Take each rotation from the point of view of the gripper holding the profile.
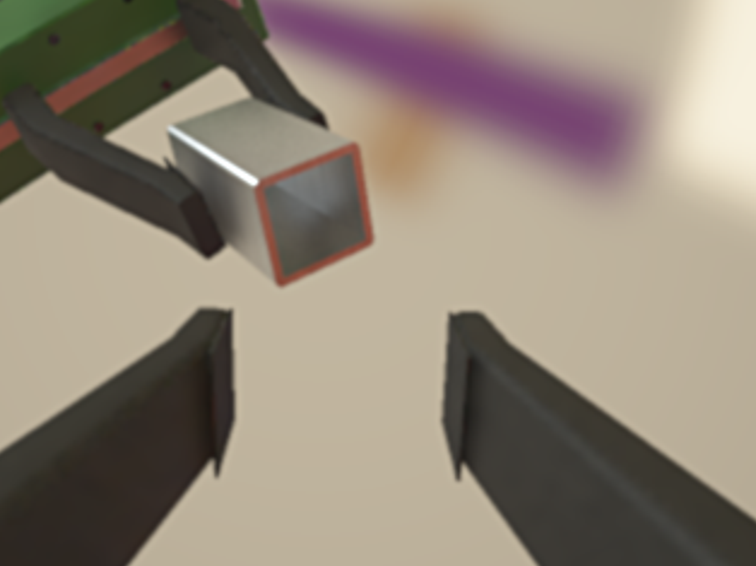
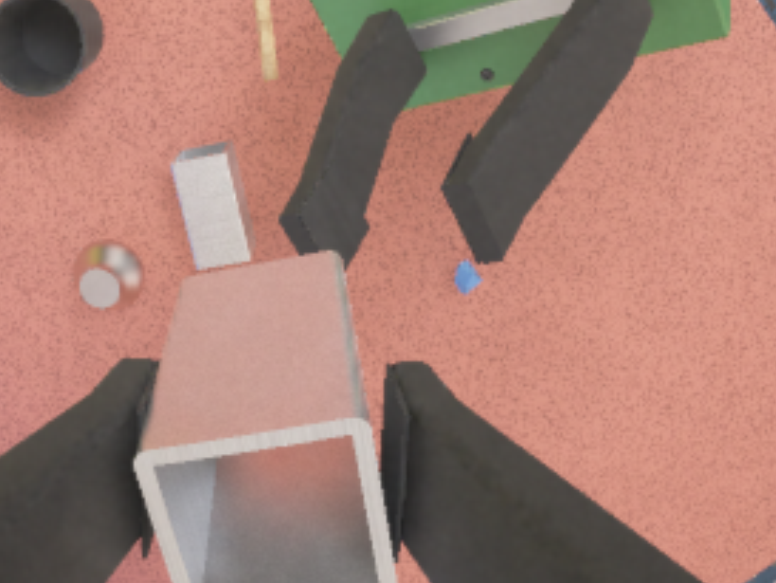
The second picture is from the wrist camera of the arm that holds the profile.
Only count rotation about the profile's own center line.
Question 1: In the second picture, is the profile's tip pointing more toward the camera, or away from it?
Away
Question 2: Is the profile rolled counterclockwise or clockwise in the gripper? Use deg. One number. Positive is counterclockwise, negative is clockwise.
12.0
